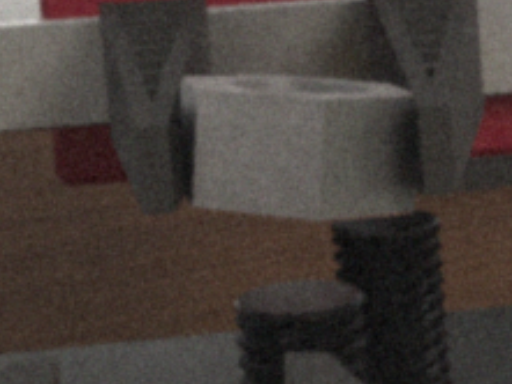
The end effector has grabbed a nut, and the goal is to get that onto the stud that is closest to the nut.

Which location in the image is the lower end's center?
(291, 200)
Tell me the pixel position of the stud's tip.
(298, 296)
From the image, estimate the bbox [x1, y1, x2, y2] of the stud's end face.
[237, 280, 358, 313]
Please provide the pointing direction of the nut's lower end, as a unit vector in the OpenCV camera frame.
[-0.04, 1.00, 0.08]
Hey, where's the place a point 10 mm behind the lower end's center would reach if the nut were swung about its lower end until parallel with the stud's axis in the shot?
(285, 117)
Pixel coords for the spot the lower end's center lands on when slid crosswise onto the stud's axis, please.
(290, 200)
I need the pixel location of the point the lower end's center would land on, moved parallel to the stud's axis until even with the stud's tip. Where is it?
(299, 296)
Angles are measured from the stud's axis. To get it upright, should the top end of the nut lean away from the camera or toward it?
toward
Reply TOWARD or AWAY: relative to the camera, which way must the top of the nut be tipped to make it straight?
TOWARD
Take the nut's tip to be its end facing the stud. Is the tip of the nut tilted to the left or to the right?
The tip is tilted to the left.
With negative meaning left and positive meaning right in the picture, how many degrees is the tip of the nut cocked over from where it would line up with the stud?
-7°
